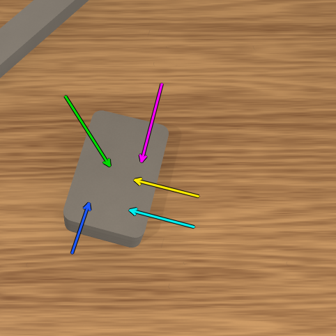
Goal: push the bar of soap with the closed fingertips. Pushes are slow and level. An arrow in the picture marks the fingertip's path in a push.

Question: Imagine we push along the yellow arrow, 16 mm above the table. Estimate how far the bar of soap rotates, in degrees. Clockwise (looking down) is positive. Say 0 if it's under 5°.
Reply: 0
